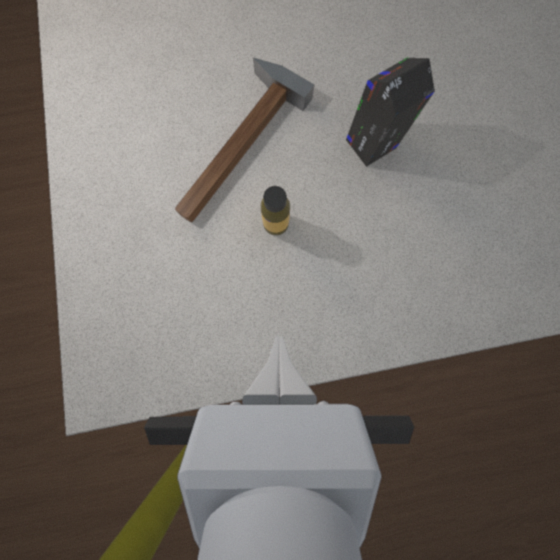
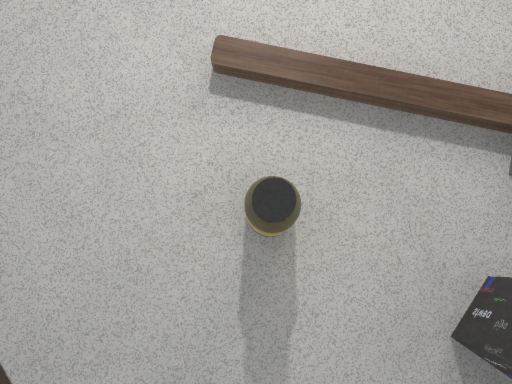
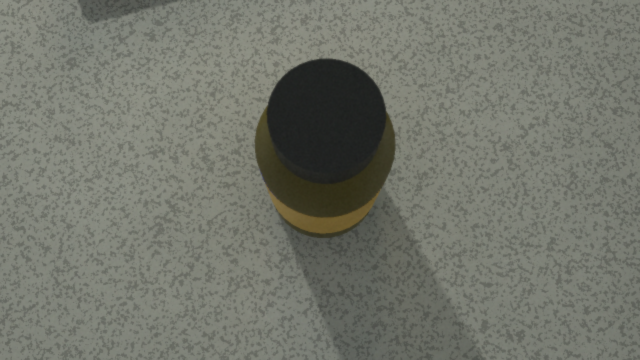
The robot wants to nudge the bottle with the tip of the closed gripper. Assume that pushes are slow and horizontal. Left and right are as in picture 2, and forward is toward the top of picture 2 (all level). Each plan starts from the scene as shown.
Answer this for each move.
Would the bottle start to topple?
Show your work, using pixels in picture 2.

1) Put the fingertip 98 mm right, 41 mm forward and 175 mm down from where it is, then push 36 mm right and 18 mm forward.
Center of mass: (271, 207)
Path: (208, 239) to (258, 214)
The push is 32 mm up, and the edge of the base is 19 mm past the center of mass.
Tipping takes table friction over about 0.6, and most tables have less.
Answer: No

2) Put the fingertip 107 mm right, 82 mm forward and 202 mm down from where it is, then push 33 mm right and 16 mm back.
Center of mass: (271, 207)
Path: (223, 189) to (266, 210)
The push is 5 mm up, and the edge of the base is 19 mm past the center of mass.
Tipping takes table friction over about 3.8, and most tables have less.
Answer: No
